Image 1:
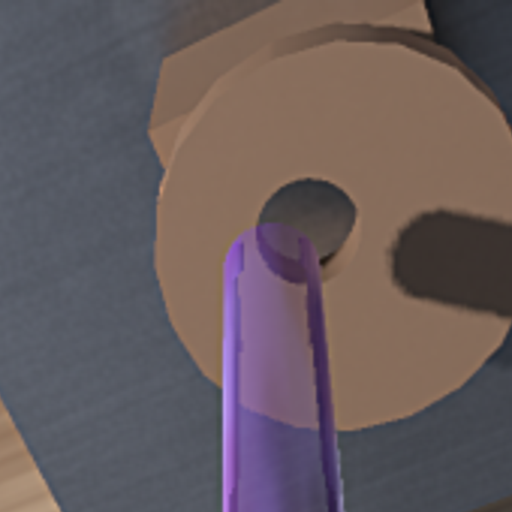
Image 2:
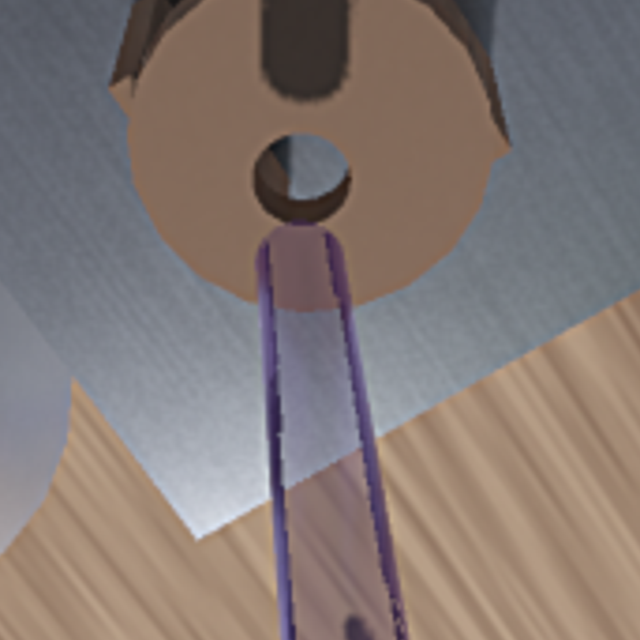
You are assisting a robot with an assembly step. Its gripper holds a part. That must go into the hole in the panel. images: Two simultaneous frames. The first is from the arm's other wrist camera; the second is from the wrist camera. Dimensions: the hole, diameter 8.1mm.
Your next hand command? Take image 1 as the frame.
Tilt the part's tail end 3° toward the viewer, pivoting on its tip. Move the part 2.8 mm to the right and 0.6 mm away from the viewer. Then push it straight in.
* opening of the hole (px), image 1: [308, 232]
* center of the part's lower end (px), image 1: [272, 271]
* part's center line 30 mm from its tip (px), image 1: [280, 468]
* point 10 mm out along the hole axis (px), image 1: [310, 276]
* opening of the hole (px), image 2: [301, 180]
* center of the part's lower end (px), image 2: [300, 262]
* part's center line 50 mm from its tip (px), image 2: [339, 599]
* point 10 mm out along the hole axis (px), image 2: [300, 227]
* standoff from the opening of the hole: 10.3 mm
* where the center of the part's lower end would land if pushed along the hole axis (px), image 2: [301, 212]
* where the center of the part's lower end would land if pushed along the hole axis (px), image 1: [272, 226]
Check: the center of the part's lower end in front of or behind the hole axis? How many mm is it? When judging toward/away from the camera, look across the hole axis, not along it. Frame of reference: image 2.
behind, 2.9 mm
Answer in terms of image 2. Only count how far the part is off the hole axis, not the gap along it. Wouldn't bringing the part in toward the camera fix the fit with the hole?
Yes
